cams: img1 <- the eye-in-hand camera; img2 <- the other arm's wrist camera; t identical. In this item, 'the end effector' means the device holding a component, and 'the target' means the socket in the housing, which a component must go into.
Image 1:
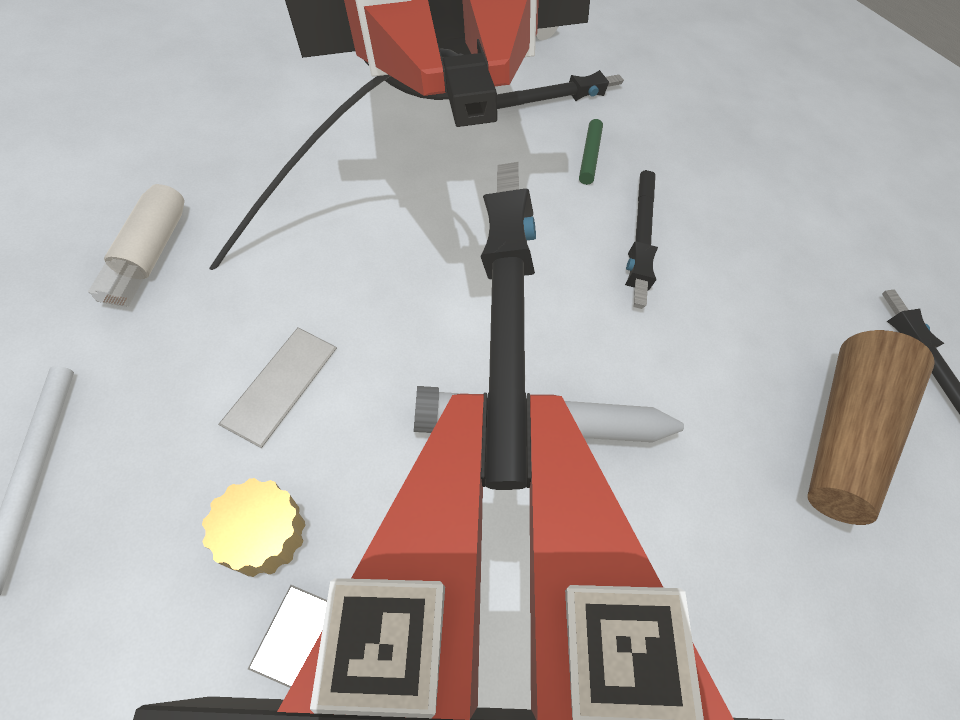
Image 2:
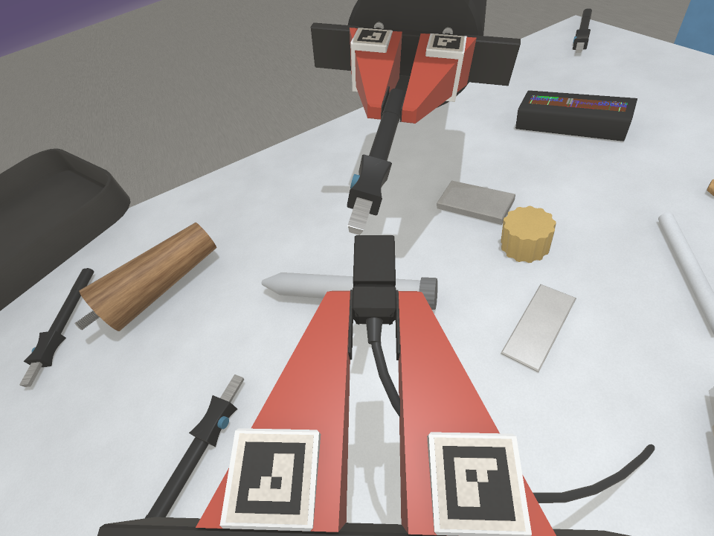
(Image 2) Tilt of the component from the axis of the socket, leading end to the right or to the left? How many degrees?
12° left
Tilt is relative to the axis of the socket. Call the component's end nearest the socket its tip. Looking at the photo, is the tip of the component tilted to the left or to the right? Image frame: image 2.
To the left.
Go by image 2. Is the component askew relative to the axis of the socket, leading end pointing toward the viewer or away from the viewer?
toward
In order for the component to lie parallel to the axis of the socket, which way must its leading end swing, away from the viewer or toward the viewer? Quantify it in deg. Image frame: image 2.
8° away
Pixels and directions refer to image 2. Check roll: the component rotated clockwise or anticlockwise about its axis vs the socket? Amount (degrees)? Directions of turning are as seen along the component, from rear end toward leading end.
10° anticlockwise
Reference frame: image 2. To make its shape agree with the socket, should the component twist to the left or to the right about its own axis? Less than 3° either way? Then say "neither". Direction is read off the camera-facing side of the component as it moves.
left
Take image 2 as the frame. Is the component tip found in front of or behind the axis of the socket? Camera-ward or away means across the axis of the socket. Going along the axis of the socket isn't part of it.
behind
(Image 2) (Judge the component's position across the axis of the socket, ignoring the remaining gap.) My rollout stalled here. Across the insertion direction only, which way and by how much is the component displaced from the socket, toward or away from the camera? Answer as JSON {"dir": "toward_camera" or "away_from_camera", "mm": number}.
{"dir": "away_from_camera", "mm": 11.0}
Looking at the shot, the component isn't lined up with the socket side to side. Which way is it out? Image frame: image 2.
Left
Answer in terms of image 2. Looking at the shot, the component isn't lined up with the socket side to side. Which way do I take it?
Right
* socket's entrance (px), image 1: [475, 109]
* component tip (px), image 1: [509, 167]
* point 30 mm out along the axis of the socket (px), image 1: [496, 175]
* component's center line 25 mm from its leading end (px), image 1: [508, 240]
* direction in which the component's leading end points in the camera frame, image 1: [0.03, -0.87, 0.49]
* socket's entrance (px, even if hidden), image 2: [374, 242]
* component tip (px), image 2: [355, 230]
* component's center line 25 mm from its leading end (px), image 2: [370, 181]
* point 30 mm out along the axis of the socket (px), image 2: [374, 164]
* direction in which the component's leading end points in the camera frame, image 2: [-0.22, 0.78, -0.59]
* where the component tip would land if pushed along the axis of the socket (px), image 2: [354, 261]
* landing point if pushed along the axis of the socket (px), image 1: [501, 144]
